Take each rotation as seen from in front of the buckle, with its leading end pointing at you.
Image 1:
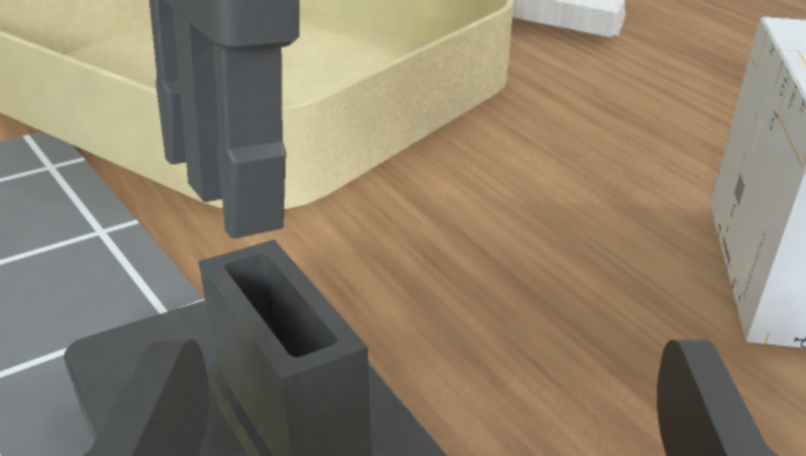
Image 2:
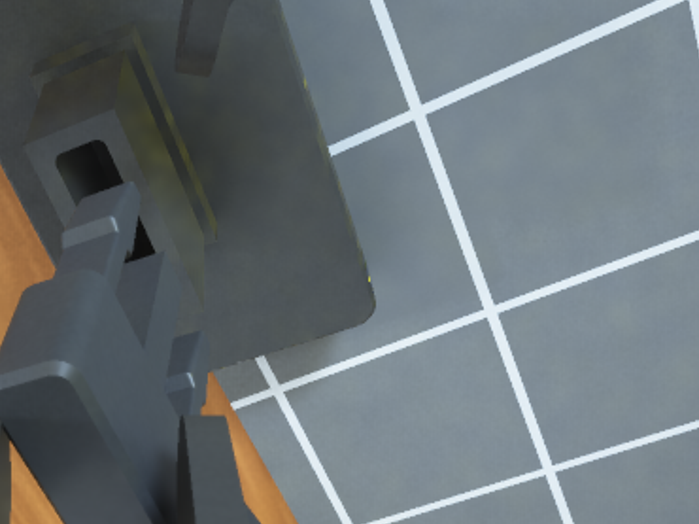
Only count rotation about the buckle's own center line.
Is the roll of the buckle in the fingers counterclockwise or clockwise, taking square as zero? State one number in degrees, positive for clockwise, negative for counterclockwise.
+25
